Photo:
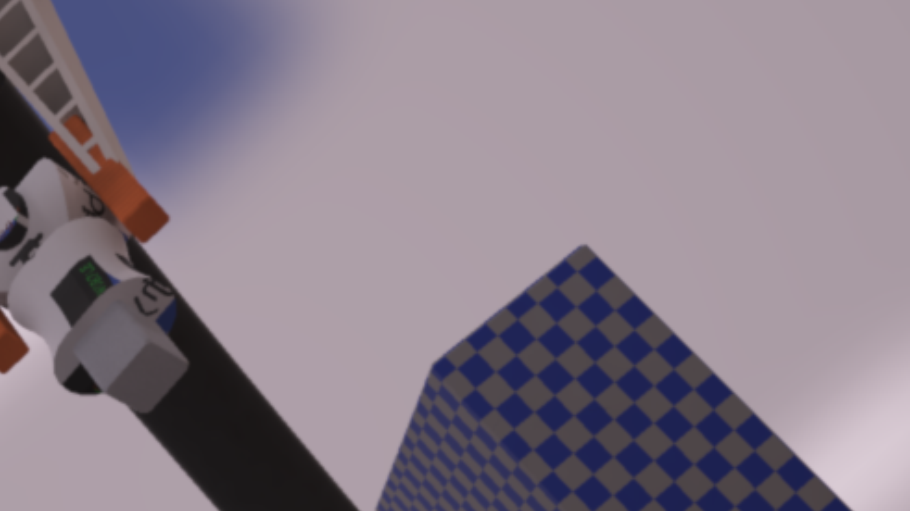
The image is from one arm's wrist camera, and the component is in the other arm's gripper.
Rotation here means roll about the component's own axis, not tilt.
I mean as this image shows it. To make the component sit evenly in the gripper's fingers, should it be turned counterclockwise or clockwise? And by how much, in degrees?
9° clockwise
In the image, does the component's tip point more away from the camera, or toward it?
toward
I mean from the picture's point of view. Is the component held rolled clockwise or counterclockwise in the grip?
counterclockwise
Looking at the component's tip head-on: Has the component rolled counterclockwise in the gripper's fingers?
yes
